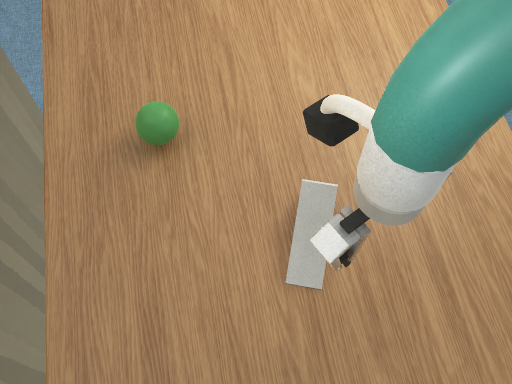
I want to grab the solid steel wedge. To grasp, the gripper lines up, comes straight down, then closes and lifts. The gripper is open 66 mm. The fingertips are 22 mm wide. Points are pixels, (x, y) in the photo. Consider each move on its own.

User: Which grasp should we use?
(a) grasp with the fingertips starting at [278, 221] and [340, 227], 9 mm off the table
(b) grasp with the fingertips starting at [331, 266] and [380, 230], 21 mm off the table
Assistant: (a)

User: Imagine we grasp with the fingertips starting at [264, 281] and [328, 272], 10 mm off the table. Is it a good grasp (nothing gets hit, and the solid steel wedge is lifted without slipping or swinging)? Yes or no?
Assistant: No

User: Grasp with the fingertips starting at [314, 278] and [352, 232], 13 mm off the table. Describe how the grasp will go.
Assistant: It slips out of the fingers as they lift.

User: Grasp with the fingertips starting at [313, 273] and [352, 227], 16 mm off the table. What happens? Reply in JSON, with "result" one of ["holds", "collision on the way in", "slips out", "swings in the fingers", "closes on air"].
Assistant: {"result": "slips out"}

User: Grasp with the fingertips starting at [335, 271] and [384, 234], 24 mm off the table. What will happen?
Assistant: The fingers miss it, and close on air.

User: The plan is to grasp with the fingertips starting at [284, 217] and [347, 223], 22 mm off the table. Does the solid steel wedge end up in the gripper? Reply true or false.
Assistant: true
